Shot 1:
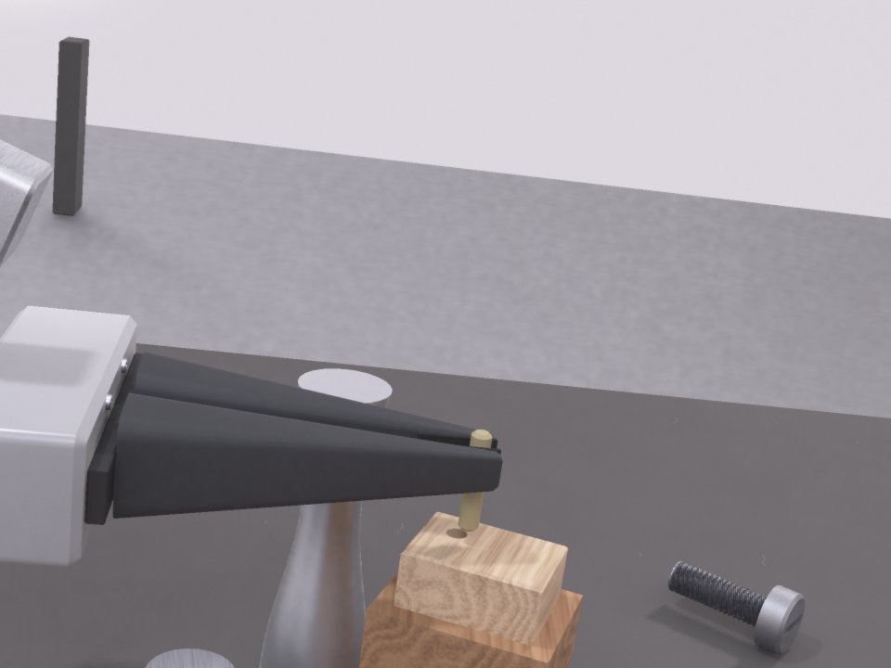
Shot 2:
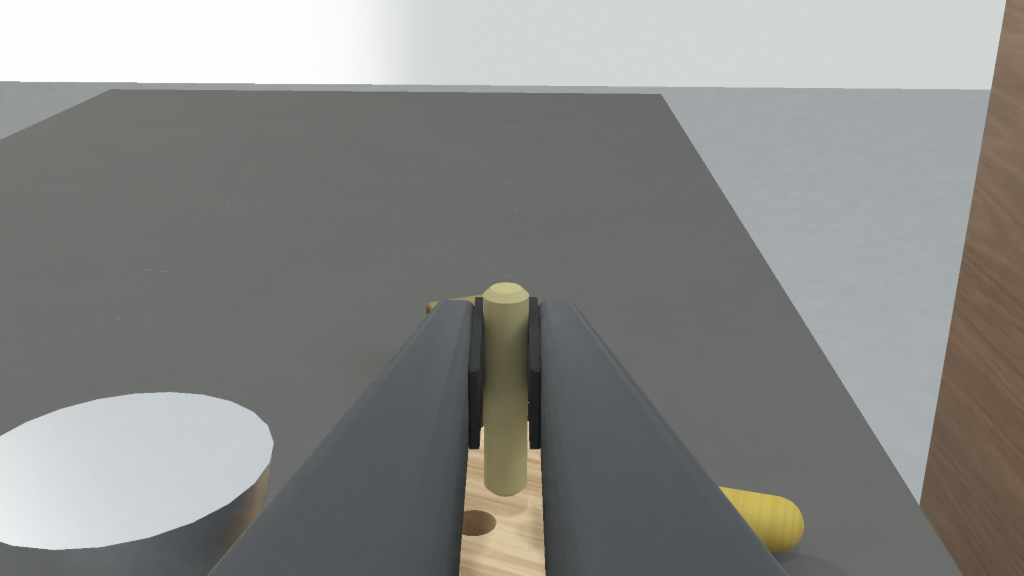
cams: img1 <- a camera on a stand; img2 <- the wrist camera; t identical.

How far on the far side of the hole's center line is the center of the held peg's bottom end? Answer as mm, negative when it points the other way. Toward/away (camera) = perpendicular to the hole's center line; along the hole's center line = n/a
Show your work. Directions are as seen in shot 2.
Shot 2: tip at (505, 488), hole at (473, 522)
Shot 1: tip at (467, 528), hole at (456, 533)
Let g be the gap along the axis, d the offset away from shot 2's camera, and s the offset to the right in shot 2
s ≈ 5.4 mm
In shot 2 it looks 5.5 mm out along the axis: 0.83 g + 0.56 d - 0.01 s = 5.5
In shot 1 it looks 3.5 mm across the axis (right is positive): 0.98 d + 0.19 s = 3.5
Solving: g = 5.0 mm, d = 2.5 mm
So: 2.5
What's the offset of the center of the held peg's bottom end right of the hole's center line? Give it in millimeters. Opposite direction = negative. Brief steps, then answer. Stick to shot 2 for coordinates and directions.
Tip at (505, 488), hole at (473, 522)
Gap along the axis ≈ 5.0 mm
Pushed straight in, it lands at (505, 514)
Its miss has a component of 31.8 px right
Scale that way ≈ 5.86 px/mm
Offset = 31.8 / 5.86 = 5.4 mm
So: 5.4
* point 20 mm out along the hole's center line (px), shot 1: (464, 482)
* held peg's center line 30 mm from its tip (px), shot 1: (479, 450)
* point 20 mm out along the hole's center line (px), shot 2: (472, 418)
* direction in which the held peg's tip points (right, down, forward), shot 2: [0.00, 0.93, 0.36]
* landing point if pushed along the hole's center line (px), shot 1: (465, 541)
